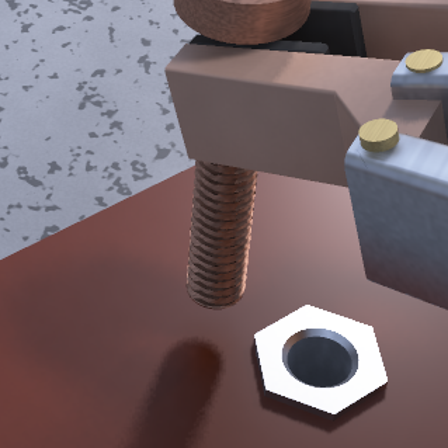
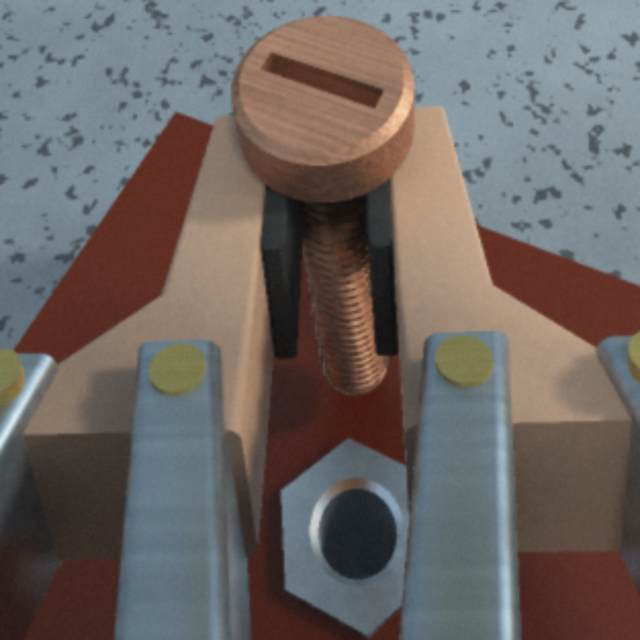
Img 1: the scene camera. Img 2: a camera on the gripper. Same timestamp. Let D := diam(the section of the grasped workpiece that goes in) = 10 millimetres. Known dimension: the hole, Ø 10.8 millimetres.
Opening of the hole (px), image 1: [320, 357]
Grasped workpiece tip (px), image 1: [215, 289]
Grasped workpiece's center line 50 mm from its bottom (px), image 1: [236, 55]
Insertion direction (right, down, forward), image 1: [-0.02, 0.72, 0.70]
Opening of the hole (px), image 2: [357, 530]
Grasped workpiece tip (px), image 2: [354, 362]
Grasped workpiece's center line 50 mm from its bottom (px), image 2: [332, 172]
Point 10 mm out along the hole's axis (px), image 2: [353, 505]
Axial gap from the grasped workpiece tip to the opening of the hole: 5.3 mm
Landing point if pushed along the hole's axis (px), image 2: [356, 377]
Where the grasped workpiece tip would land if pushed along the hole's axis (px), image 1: [213, 310]
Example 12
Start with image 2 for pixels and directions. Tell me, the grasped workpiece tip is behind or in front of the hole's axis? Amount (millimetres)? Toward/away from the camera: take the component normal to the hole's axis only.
Behind, 19.8 mm
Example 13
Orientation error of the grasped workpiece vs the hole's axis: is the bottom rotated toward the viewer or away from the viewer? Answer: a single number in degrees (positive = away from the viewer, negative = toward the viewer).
0
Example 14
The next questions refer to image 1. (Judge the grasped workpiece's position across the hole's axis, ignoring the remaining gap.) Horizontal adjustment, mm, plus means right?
18.8 mm
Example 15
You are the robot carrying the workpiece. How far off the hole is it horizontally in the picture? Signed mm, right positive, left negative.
-18.8 mm
